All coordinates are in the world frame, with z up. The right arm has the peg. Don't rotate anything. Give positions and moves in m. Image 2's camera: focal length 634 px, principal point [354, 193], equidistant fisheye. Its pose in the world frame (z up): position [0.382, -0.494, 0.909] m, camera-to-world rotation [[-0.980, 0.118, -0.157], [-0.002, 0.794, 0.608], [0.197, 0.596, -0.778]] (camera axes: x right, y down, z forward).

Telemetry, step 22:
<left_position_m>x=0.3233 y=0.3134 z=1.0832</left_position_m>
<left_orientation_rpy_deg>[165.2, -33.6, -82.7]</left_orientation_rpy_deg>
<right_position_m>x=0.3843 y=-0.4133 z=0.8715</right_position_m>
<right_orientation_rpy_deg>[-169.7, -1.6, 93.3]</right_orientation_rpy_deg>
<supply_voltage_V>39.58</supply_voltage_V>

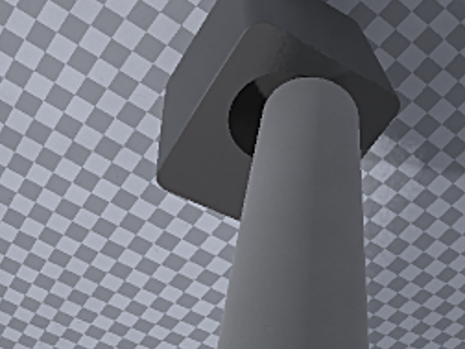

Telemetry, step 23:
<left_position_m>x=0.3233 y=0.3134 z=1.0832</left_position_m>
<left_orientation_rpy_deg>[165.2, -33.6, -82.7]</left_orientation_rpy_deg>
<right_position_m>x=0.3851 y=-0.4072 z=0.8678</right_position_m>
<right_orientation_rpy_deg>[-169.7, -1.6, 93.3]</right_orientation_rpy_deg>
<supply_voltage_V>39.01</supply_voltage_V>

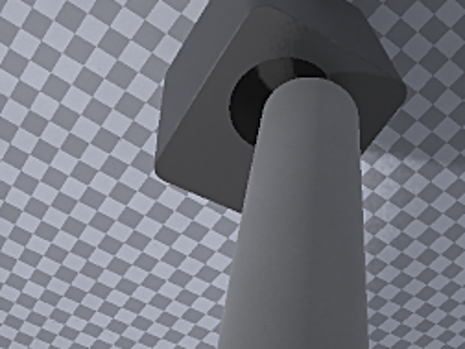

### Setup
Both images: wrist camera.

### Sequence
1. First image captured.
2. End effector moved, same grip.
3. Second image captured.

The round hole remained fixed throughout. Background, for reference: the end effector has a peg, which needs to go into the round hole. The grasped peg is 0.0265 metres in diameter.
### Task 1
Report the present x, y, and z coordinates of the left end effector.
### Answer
x=0.3233 y=0.3134 z=1.0832
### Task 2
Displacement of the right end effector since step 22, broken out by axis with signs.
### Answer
x=0.0008 y=0.0061 z=-0.0037
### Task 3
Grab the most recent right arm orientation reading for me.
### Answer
[-169.7, -1.6, 93.3]
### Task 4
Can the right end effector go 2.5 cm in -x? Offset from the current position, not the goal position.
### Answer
x=-0.0250 y=0.0000 z=0.0000
